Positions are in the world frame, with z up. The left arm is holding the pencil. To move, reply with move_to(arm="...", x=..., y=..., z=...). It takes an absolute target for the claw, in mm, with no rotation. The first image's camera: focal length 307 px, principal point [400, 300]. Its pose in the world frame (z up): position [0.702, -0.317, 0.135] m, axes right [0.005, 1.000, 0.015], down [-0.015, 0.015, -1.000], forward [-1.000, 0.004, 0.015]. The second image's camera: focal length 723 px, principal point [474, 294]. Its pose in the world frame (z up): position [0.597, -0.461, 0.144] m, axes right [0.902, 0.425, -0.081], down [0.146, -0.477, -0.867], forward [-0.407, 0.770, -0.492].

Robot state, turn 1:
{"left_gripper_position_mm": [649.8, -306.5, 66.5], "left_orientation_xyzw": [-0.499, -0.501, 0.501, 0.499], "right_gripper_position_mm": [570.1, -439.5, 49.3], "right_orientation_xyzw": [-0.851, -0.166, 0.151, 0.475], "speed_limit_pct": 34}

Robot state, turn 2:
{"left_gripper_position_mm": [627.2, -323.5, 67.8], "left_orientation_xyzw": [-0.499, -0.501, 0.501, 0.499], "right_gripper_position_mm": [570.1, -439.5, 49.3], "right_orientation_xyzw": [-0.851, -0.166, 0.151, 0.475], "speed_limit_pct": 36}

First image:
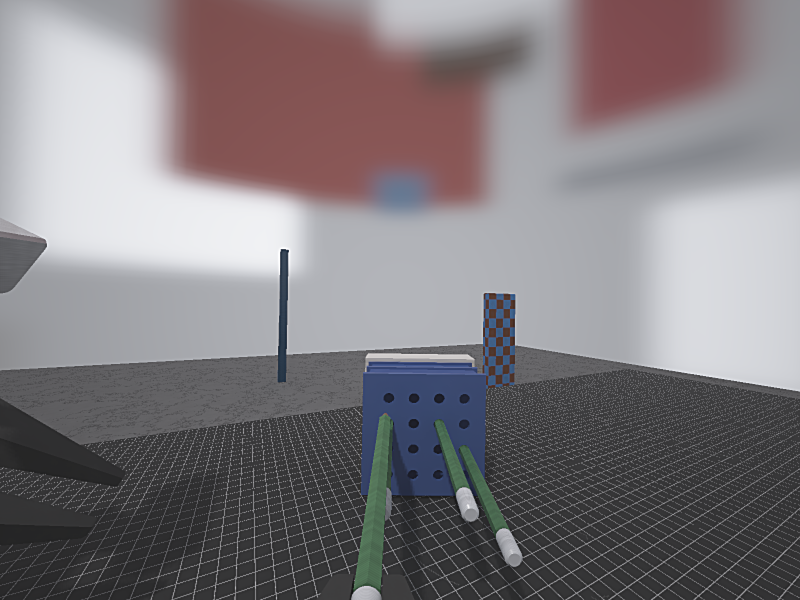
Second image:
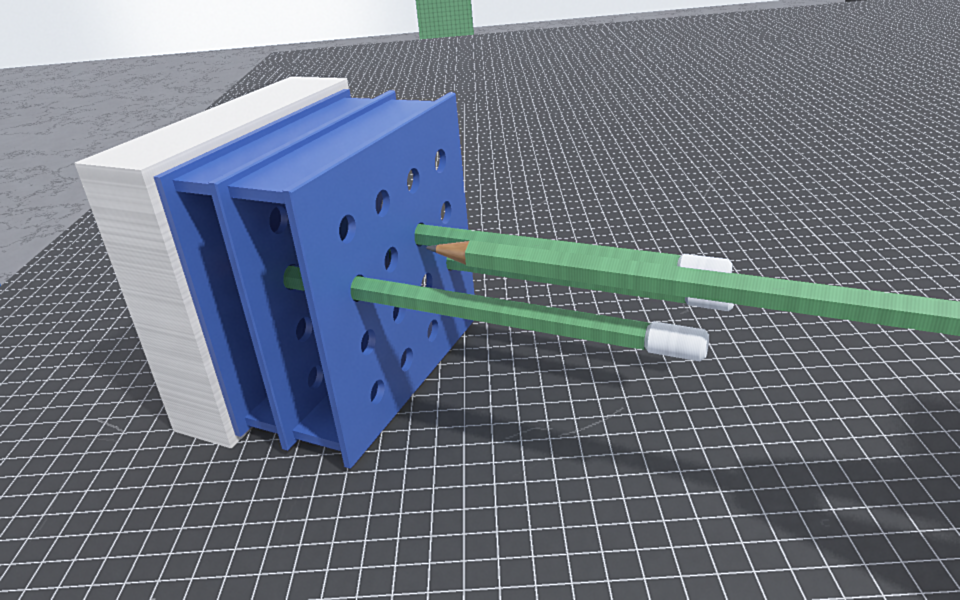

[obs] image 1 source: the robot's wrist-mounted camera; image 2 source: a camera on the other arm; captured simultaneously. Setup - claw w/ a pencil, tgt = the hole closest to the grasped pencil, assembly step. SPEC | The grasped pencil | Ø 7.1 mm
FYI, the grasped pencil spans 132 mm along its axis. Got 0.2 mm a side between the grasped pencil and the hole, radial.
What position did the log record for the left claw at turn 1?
[649.8, -306.5, 66.5]

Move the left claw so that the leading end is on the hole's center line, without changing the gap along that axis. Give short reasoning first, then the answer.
Now at [627.2, -323.5, 67.8]
Move by [0.0, 1.3, 1.7]
x: 627.2 + 0.0 = 627.2
y: -323.5 + 1.3 = -322.2
z: 67.8 + 1.7 = 69.5
=> move_to(arm="left", x=627.2, y=-322.2, z=69.5)
